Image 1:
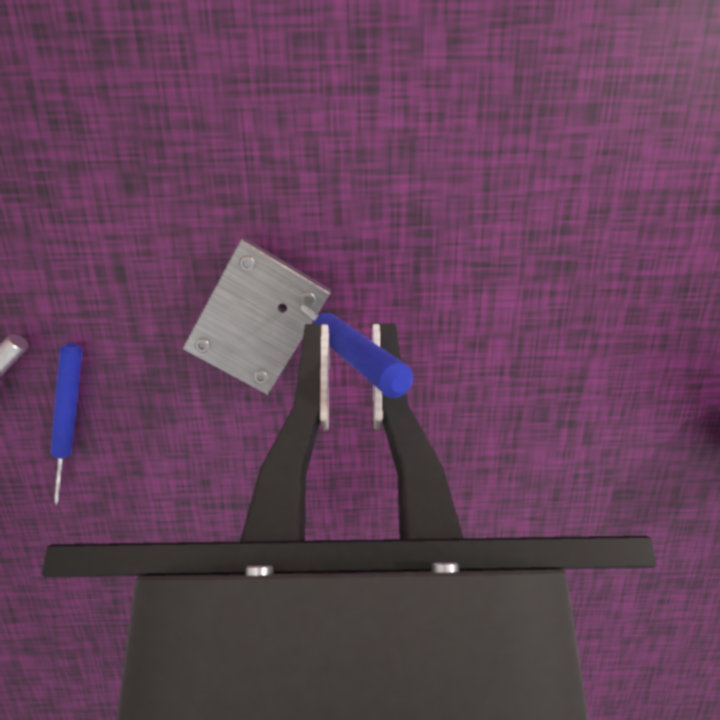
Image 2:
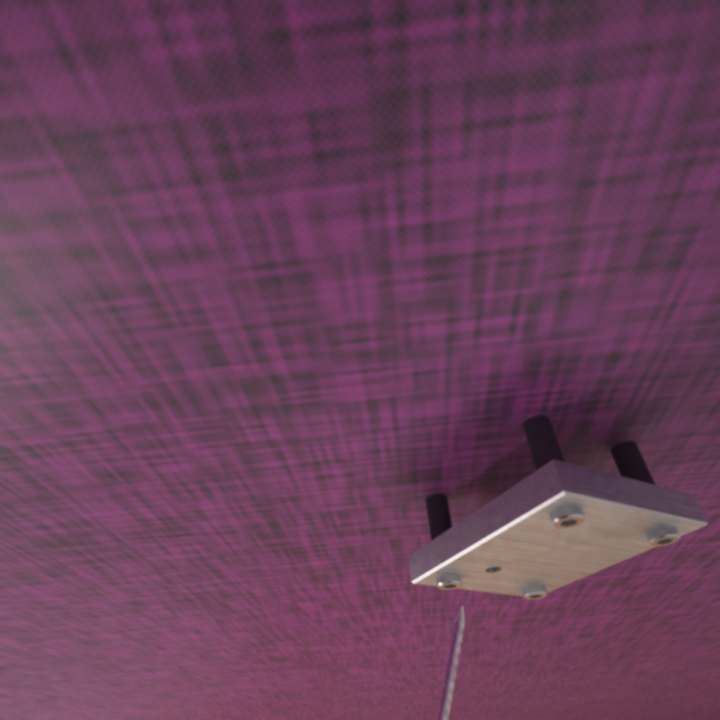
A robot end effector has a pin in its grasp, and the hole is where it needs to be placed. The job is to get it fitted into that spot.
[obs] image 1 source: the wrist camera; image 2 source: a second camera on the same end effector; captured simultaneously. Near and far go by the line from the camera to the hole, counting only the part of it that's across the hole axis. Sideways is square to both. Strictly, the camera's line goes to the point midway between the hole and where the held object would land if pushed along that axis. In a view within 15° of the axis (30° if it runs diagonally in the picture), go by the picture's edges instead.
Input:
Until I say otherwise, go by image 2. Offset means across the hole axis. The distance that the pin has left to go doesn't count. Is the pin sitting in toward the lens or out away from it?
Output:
out
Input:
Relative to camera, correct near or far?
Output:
Near
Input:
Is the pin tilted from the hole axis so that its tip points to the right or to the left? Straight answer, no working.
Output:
right
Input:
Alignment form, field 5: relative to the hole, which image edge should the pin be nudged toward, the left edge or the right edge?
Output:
Right edge
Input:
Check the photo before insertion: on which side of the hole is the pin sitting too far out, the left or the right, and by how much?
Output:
The left, 7.1 mm
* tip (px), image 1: (301, 306)
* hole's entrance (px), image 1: (282, 308)
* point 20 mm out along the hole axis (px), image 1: (274, 325)
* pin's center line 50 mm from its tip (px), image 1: (356, 349)
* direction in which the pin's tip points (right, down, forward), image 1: [-0.37, -0.30, 0.88]
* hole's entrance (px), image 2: (493, 569)
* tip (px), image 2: (462, 605)
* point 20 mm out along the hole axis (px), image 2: (518, 689)
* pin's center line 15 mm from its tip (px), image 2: (447, 693)
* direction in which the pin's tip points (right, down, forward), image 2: [0.30, -0.77, 0.57]
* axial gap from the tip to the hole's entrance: 5.6 mm
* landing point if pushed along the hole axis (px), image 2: (457, 575)
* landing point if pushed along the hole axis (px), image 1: (302, 302)
